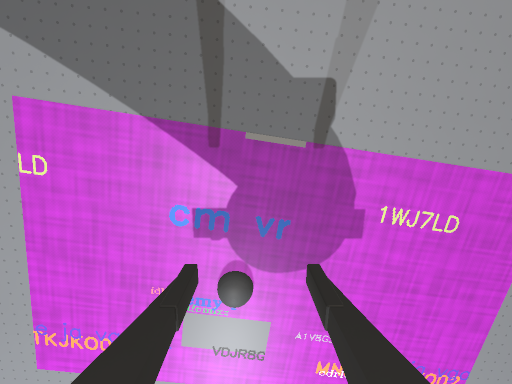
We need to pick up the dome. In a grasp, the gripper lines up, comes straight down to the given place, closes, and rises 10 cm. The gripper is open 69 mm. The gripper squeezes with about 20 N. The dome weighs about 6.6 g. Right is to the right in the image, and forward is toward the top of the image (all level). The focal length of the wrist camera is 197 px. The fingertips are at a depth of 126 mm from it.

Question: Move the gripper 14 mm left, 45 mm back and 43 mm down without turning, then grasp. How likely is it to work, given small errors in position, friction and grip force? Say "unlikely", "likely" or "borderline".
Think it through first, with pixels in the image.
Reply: Open fingertips: (198, 289) and (275, 289)
Their height above the table: 13 mm
Way in: clear.
The fingers overlap it by 4 mm from their tips.
They meet a corner or a slope.
That's too steep for friction to hold.
Answer: unlikely

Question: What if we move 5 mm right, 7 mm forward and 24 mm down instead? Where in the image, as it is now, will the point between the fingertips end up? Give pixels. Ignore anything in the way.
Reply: (258, 245)

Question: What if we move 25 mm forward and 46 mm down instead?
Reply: (252, 214)

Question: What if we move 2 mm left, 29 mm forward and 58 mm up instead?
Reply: (244, 302)

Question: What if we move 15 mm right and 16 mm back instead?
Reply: (275, 295)

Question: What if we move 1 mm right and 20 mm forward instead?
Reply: (253, 245)

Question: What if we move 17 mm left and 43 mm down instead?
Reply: (233, 243)

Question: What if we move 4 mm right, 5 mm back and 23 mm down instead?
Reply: (257, 260)
